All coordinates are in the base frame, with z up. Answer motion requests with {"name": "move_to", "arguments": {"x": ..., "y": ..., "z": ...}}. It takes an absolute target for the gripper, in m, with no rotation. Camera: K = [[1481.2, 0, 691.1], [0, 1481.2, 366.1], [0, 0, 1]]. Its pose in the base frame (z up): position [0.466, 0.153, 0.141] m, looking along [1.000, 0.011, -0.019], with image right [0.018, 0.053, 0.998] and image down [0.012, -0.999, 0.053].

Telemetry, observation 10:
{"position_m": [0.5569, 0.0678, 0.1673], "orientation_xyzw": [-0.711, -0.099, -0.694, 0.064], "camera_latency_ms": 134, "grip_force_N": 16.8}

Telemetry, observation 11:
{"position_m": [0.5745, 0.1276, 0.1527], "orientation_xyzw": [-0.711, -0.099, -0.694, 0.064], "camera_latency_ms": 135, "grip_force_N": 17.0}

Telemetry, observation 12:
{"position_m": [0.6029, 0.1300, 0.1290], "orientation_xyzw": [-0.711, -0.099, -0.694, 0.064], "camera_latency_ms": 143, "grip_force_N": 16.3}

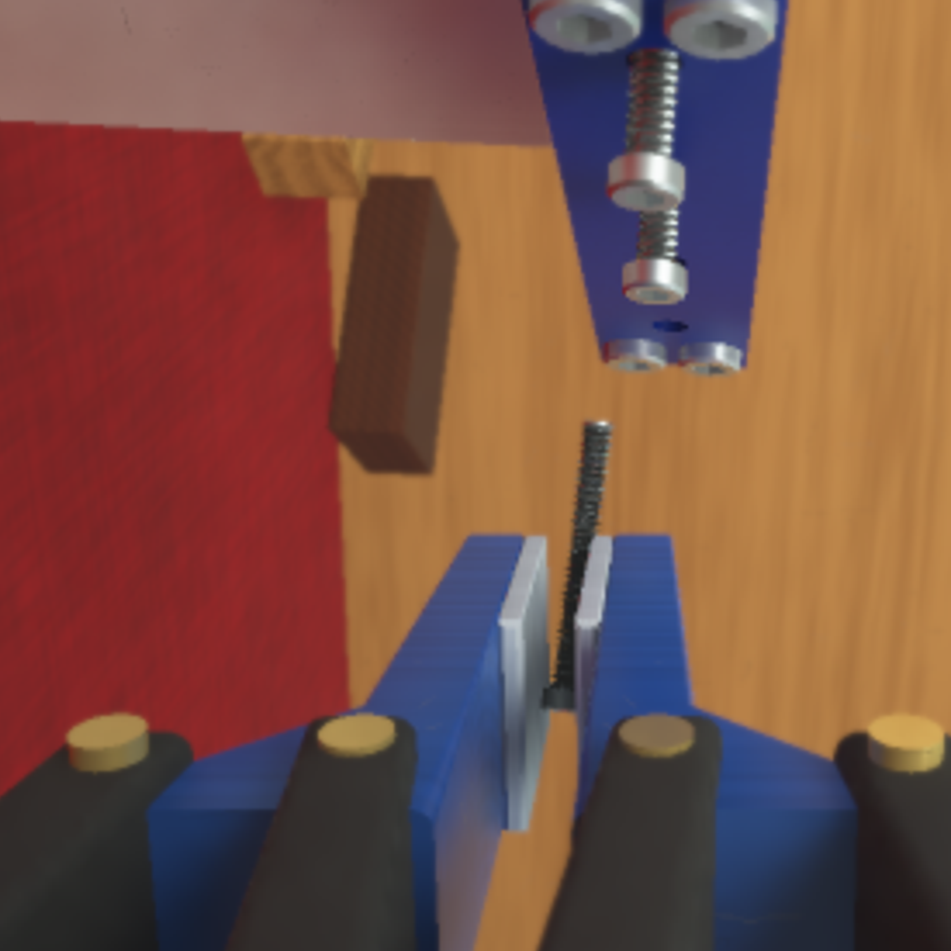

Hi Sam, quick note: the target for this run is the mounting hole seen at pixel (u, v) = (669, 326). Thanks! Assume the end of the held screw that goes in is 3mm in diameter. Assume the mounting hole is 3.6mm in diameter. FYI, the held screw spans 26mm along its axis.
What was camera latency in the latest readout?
143 ms
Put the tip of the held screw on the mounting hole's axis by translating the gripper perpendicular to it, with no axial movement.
{"name": "move_to", "arguments": {"x": 0.6087, "y": 0.1284, "z": 0.1348}}
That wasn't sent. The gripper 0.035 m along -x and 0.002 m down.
{"name": "move_to", "arguments": {"x": 0.5679, "y": 0.1300, "z": 0.1270}}
